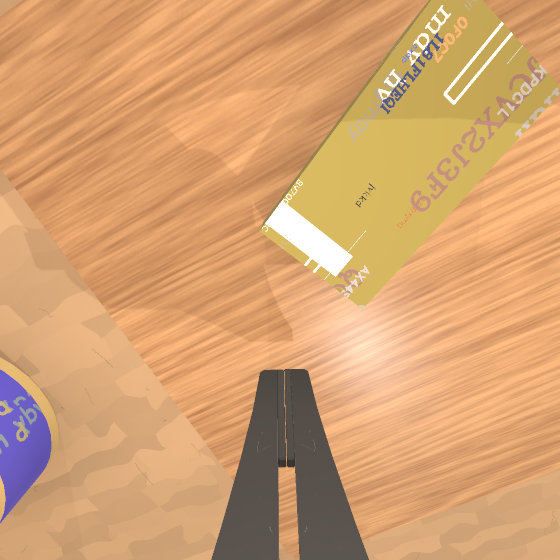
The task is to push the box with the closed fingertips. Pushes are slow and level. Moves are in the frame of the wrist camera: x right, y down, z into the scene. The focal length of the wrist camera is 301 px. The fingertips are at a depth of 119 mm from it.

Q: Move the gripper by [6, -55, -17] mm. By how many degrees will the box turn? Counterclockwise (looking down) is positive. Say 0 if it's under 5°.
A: -10
